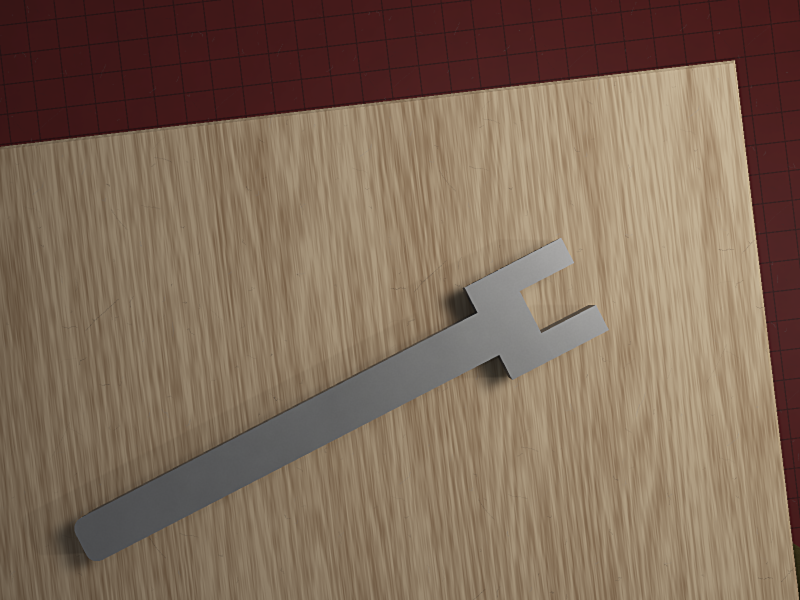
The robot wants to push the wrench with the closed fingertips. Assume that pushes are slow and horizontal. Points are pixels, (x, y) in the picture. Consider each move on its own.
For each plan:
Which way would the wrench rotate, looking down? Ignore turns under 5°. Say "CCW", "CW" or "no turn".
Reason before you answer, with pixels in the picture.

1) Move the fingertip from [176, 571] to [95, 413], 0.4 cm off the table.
Center of mass: [357, 400]
Looking along the push, its line passes 11.9 cm left of the center of mass.
Pushing on the left turns it clockwise.
Answer: CW

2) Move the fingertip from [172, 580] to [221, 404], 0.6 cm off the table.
Center of mass: [357, 400]
Looking along the push, its line passes 6.5 cm left of the center of mass.
Pushing on the left turns it clockwise.
Answer: CW
